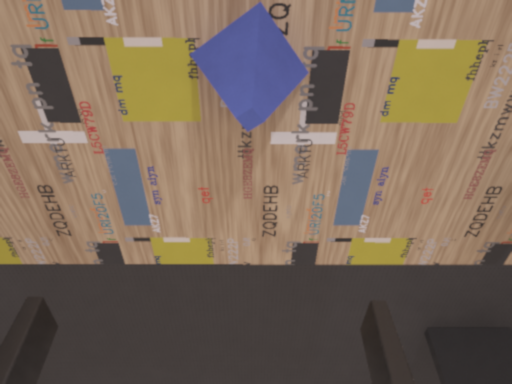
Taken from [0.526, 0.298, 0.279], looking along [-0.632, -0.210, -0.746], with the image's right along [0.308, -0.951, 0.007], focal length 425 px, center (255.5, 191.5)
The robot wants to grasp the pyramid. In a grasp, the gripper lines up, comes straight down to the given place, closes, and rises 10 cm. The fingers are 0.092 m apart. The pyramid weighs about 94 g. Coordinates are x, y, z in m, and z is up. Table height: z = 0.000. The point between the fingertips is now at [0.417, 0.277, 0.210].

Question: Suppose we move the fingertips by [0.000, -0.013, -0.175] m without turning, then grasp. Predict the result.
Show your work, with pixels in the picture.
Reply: Open fingertips: [176, 62] and [327, 65]
Their height above the table: 0.034 m
Way in: clear.
The fingers overlap it by 0.038 m from their tips.
They meet a corner or a slope.
That's too steep for friction to hold.
Answer: It slips out as the fingers close.
